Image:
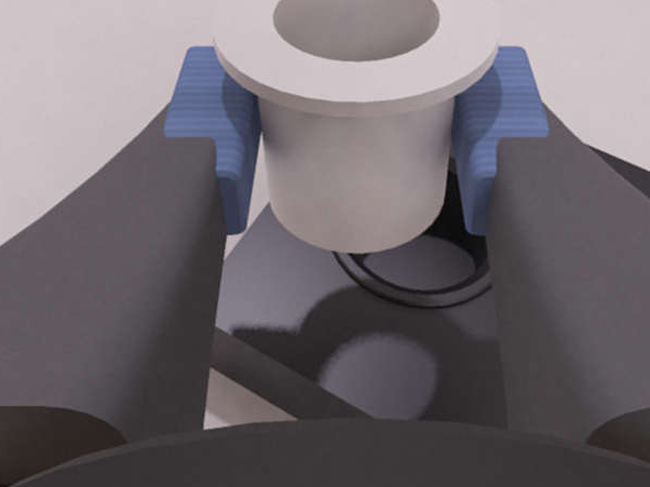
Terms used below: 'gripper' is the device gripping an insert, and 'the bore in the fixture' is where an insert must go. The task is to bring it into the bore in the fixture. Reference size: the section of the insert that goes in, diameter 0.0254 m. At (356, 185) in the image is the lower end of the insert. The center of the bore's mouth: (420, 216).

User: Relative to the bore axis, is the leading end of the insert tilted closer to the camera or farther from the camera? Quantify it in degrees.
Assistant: closer, 10 degrees
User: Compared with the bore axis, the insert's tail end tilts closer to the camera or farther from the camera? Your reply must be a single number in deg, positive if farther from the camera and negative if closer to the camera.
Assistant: 10
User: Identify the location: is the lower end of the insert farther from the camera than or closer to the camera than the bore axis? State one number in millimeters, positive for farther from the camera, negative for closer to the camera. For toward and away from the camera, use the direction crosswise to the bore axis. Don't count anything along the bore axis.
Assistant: -16.8
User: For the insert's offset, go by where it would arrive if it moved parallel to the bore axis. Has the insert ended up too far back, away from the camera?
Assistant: No
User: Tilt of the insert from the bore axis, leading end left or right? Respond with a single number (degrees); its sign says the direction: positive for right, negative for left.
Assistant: 6
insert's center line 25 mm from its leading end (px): (356, 39)
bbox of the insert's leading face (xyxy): [268, 129, 444, 252]
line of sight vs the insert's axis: 46 degrees
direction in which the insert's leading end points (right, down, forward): [0.00, 0.77, 0.63]
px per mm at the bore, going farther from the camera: 4.4
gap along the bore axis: 30.0 mm
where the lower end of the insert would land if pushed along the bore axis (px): (345, 283)
